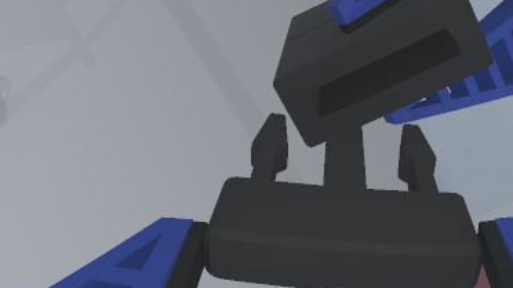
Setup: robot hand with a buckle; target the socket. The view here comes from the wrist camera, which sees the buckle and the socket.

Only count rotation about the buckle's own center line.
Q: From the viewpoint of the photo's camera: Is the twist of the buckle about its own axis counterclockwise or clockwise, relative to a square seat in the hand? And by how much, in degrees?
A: Clockwise, 5°
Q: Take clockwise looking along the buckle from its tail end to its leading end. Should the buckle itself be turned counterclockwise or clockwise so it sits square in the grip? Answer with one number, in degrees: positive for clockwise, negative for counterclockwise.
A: -5
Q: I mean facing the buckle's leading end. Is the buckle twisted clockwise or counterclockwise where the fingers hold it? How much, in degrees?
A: Counterclockwise, 5°
